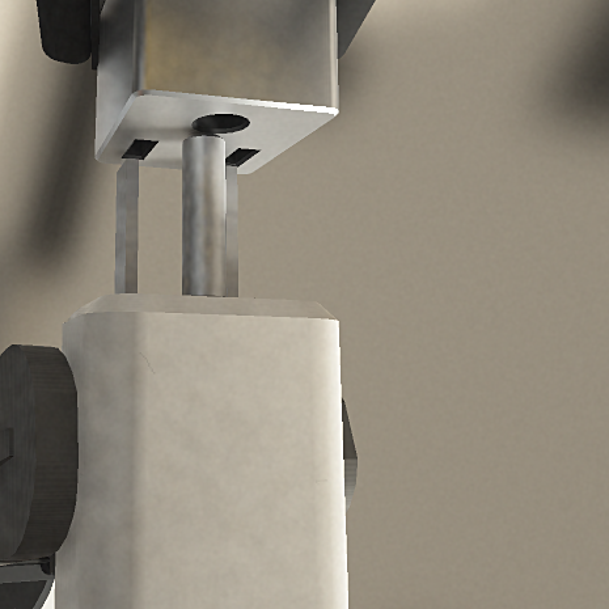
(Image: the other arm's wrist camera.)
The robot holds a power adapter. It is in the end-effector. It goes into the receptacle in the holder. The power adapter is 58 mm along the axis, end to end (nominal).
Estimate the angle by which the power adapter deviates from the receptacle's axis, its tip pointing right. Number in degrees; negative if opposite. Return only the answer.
-1
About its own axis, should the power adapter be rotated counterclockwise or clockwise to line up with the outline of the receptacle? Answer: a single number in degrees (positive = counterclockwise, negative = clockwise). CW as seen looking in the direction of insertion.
0
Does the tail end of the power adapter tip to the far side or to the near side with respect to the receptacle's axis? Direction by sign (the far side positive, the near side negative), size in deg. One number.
0
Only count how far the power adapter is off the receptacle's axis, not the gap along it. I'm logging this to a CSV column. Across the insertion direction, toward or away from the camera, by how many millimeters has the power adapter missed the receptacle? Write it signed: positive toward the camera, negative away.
-3.2
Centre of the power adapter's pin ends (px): (187, 154)
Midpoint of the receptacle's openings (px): (202, 141)
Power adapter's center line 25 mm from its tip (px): (187, 362)
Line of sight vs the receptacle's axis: 71°
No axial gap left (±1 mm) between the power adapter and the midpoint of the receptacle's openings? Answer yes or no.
Yes
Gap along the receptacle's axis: 0.6 mm
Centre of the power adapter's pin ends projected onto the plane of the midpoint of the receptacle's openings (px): (187, 150)
